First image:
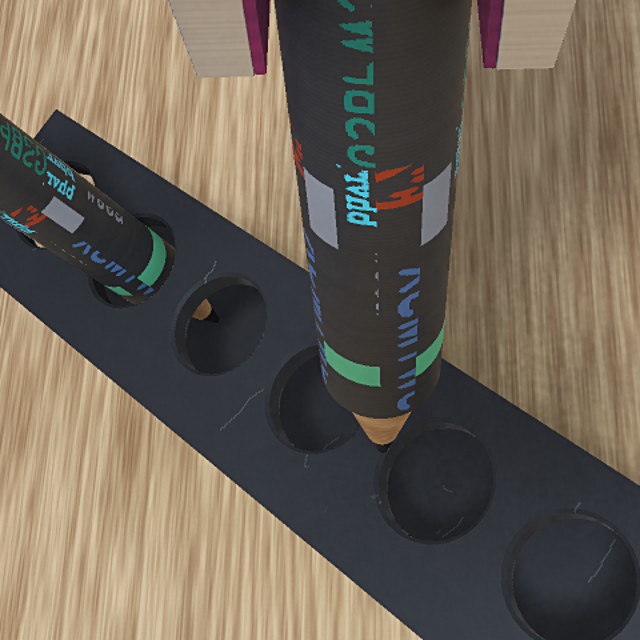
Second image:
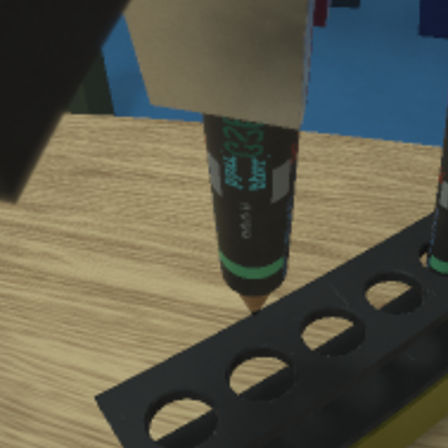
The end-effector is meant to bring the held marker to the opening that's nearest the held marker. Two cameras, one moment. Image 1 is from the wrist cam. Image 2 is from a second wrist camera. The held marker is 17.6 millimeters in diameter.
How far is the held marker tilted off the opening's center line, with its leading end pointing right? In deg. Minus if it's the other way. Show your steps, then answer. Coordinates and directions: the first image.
Leading end at (382, 448)
50 mm back along its center line: (379, 298)
If it were straight, that would be at (252, 359)
The difference has a component of 117.4 px right
At about 7.03 px/mm, that's 117.4 / 7.03 = 16.7 mm
Its back end leans asin(16.7 / 50) = 20° that way, so its leading end points left
=> -20

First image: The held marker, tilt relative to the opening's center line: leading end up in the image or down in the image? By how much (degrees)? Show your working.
Leading end at (382, 448)
50 mm back along its center line: (379, 298)
If it were straight, that would be at (252, 359)
The difference has a component of 52.7 px up in the image
At about 7.09 px/mm, that's 52.7 / 7.09 = 7.4 mm
Its back end leans asin(7.4 / 50) = 9° that way, so its leading end points down in the image
=> 9 degrees down

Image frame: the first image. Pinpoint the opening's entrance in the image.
(433, 479)

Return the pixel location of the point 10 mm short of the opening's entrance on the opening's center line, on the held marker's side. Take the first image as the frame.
(417, 468)

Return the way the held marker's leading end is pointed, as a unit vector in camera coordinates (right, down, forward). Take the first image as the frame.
[0.04, 0.52, 0.86]

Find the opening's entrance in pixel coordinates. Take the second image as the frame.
(261, 372)

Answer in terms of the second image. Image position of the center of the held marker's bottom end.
(254, 312)

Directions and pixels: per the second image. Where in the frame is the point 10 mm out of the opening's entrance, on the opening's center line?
(260, 354)

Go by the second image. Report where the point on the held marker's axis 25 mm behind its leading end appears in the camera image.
(254, 277)

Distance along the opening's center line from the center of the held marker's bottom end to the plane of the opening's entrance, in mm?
29.8 mm

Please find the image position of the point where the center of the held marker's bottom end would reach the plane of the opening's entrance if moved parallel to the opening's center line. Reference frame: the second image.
(259, 372)

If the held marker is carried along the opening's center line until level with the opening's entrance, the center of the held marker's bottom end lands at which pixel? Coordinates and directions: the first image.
(434, 483)

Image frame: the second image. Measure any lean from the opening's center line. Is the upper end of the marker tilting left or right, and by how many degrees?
Right, 2 degrees

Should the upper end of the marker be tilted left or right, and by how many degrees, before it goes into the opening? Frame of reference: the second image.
Left, 2 degrees

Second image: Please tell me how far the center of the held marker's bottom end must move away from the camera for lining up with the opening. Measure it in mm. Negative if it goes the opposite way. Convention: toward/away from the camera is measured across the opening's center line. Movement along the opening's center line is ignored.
-0.1
